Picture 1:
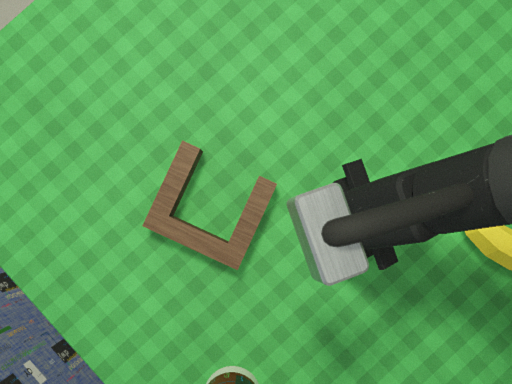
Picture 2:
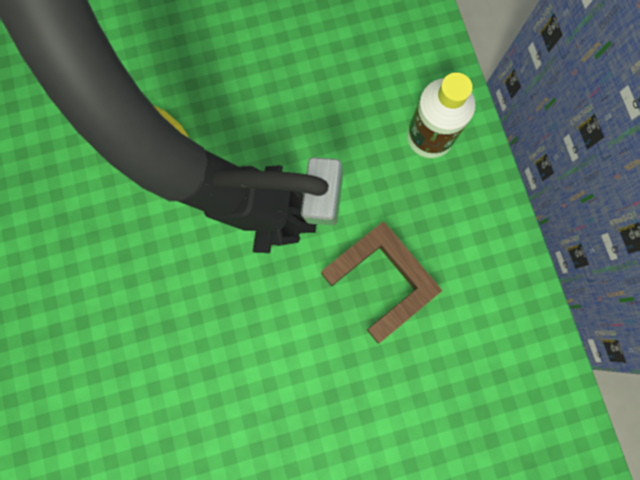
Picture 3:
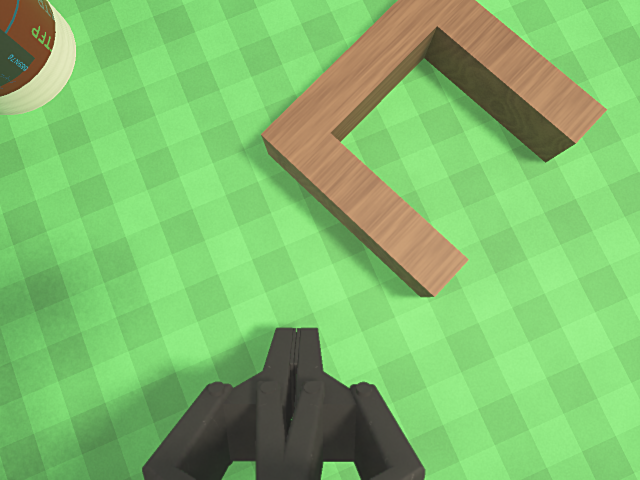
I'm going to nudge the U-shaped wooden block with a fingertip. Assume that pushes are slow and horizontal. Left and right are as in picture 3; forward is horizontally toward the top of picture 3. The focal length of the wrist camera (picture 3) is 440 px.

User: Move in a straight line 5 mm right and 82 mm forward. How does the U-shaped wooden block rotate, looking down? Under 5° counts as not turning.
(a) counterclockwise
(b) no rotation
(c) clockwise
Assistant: c
